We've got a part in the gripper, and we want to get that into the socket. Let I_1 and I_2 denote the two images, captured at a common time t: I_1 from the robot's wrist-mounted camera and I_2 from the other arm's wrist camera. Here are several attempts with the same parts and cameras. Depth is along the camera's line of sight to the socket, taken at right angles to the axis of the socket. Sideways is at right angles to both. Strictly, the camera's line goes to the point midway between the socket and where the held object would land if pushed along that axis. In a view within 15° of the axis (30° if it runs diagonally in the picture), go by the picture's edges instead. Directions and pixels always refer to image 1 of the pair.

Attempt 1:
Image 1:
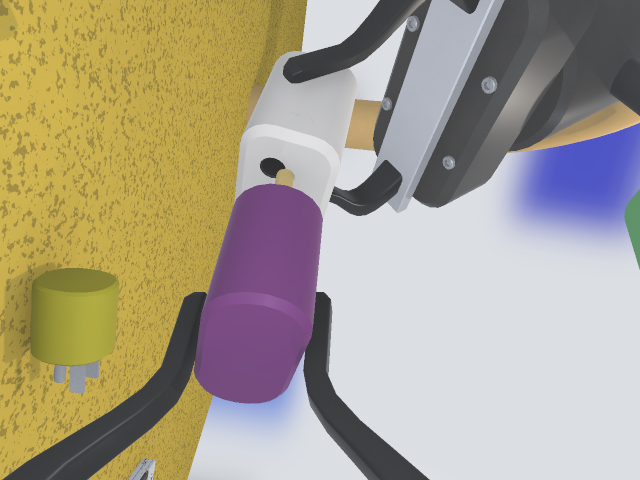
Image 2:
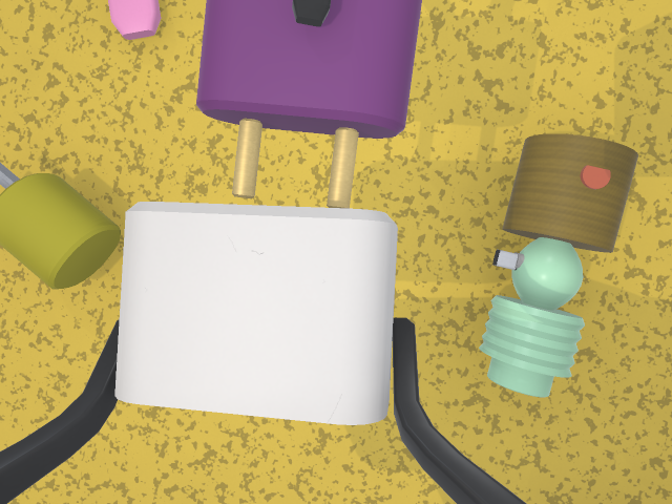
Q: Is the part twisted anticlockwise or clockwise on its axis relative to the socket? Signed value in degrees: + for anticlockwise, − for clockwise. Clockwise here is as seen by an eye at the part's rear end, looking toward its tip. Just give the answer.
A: -2
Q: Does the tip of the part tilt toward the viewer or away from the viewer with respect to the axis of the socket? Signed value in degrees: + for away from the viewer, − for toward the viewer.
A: 5
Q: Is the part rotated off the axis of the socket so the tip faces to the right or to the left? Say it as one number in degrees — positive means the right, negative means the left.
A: -5
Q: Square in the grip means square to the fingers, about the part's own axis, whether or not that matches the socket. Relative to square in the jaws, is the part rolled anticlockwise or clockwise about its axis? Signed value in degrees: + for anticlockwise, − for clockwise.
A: -19
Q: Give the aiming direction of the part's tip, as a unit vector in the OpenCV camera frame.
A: [0.07, -0.72, 0.69]

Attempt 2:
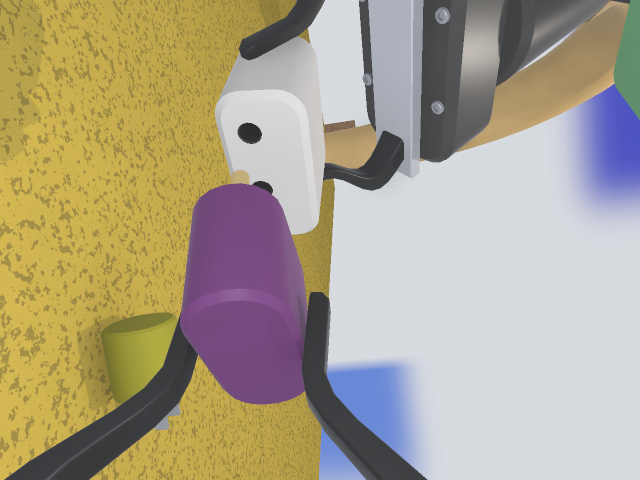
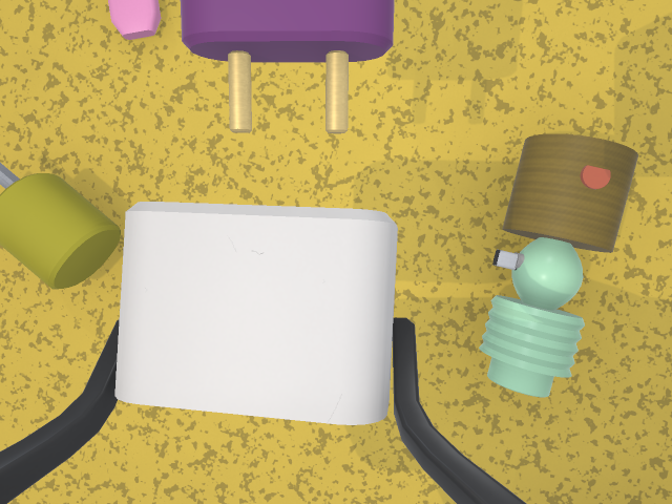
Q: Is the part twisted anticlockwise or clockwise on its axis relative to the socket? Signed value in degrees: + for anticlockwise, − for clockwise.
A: 6
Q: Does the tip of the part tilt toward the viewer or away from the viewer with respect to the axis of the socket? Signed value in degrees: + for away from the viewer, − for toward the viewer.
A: 3
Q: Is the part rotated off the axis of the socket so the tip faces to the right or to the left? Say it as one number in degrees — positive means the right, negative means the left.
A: -10
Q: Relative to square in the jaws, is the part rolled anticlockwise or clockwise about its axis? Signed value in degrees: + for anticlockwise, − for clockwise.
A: 6
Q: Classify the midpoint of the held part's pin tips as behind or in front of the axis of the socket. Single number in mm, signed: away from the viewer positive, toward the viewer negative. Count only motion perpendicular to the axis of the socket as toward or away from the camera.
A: 1
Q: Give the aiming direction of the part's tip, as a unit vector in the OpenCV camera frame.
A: [-0.11, -0.70, 0.70]

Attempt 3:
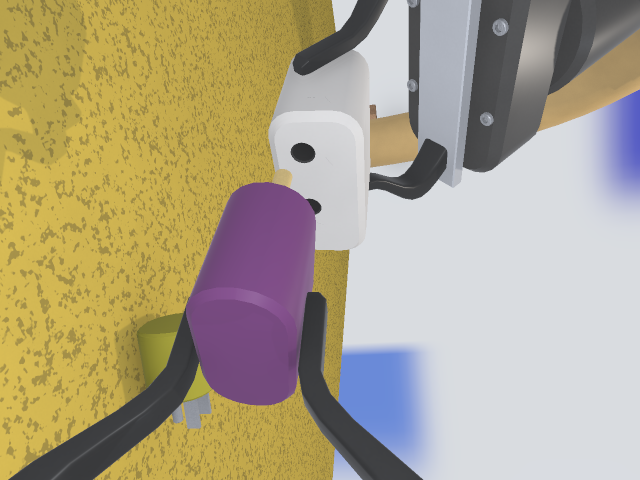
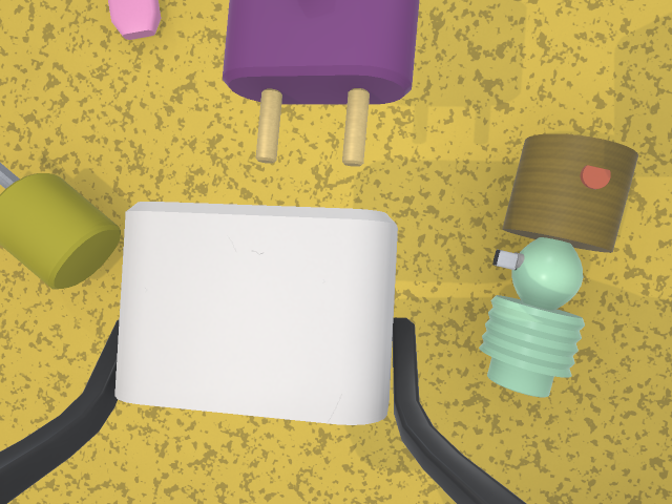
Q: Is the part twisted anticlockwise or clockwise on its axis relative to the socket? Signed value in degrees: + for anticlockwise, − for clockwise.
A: -7
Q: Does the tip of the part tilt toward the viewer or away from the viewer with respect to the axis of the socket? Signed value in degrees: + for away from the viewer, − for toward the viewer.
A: 2
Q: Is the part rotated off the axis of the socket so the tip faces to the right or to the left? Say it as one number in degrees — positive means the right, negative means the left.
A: 1
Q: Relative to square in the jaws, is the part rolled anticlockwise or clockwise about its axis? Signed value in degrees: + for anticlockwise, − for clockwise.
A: -7
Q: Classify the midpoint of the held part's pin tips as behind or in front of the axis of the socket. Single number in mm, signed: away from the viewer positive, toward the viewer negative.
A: 0
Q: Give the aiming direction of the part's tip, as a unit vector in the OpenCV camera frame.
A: [0.12, -0.70, 0.70]

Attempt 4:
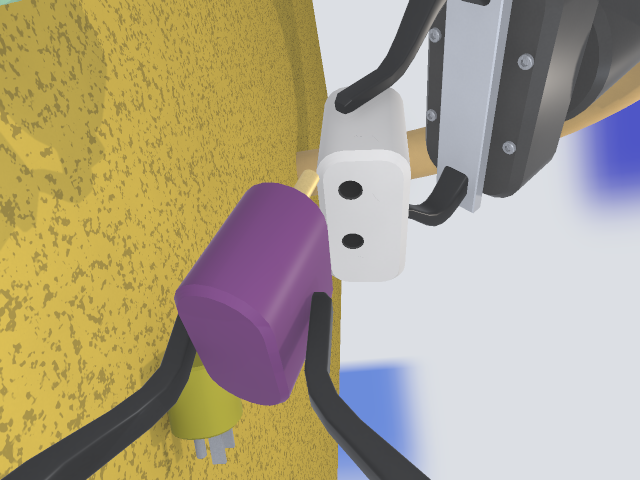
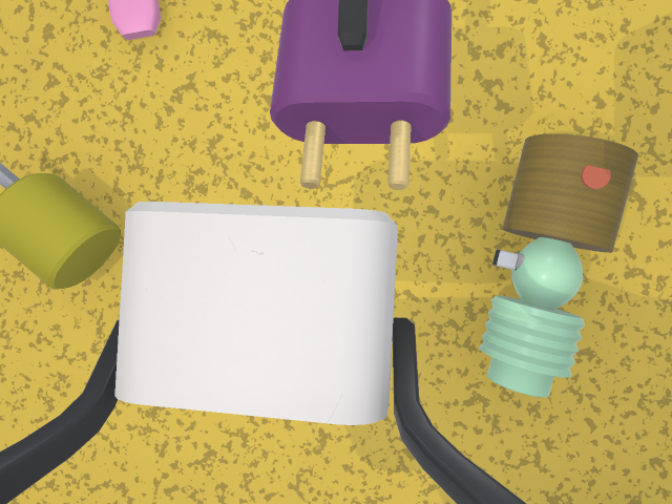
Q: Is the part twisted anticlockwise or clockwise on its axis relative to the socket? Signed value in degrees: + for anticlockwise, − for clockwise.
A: -1
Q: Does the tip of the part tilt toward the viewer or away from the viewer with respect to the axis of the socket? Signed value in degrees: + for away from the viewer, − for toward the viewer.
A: -3
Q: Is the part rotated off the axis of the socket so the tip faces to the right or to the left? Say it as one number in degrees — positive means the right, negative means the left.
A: 16
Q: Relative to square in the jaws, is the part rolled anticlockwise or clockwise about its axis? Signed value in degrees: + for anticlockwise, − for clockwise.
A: -1
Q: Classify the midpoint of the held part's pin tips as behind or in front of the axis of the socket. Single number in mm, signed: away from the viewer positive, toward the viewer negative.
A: -10
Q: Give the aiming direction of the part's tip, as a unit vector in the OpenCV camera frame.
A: [0.34, -0.69, 0.64]

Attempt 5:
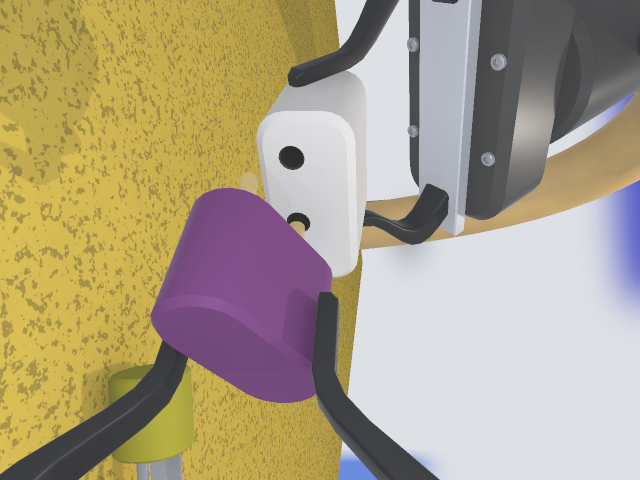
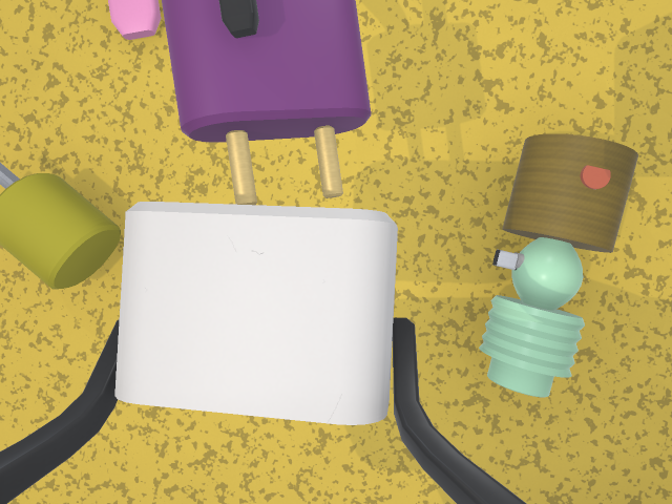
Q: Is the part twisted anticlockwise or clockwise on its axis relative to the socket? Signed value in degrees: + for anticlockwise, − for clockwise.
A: 30
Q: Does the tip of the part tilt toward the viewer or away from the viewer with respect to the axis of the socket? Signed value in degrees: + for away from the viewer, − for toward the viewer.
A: -8
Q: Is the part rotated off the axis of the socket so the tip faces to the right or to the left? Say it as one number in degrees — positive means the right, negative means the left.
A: -8
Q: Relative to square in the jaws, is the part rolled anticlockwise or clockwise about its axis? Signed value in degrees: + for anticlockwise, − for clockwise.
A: 30
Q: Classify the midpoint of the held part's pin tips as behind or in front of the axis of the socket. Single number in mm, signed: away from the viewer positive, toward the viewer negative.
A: 4
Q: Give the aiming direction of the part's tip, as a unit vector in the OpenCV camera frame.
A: [0.07, -0.72, 0.69]

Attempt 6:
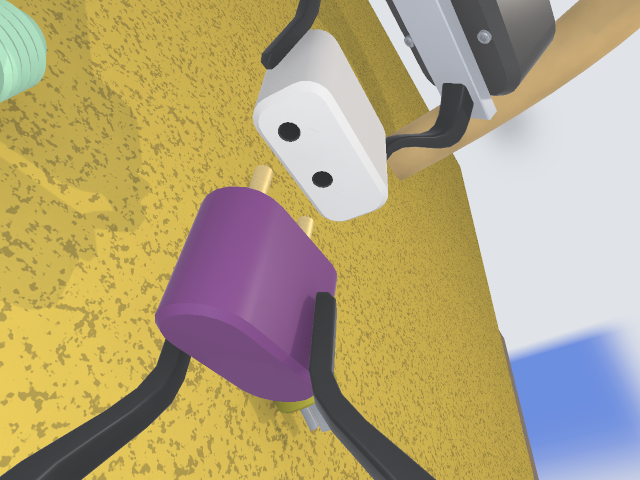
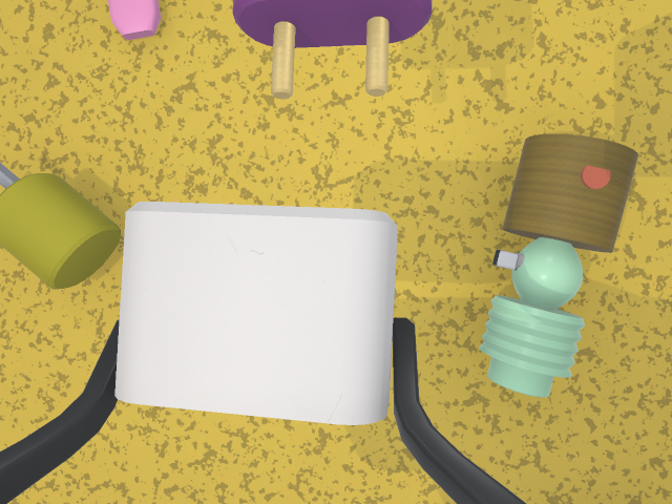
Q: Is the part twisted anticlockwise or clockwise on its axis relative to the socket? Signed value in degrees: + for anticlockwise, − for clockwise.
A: 0
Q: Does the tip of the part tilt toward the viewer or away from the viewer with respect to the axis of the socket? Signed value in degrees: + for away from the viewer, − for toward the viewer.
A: -6
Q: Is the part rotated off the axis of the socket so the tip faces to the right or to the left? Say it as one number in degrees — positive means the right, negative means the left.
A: 3
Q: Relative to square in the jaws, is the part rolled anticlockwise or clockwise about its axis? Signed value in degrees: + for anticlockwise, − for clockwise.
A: 26
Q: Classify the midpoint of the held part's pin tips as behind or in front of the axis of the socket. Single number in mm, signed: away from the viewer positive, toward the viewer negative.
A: -4
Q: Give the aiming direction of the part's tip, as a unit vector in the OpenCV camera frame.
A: [0.14, -0.77, 0.62]
